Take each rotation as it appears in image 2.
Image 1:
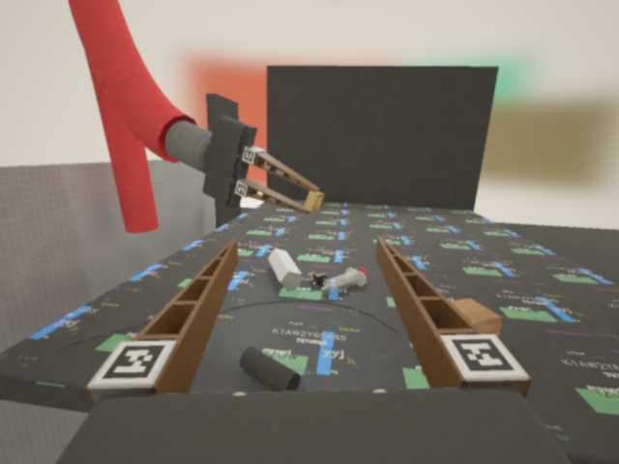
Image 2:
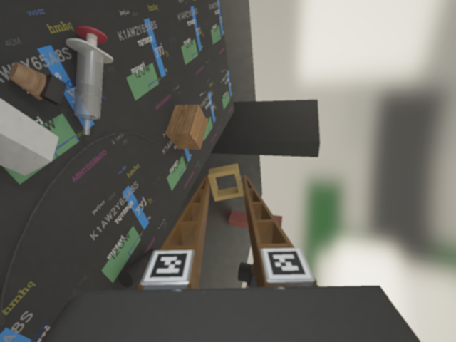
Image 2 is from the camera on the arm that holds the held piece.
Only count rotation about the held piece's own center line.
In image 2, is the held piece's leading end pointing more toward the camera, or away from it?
away

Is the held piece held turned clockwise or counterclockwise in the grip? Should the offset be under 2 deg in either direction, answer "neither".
counterclockwise
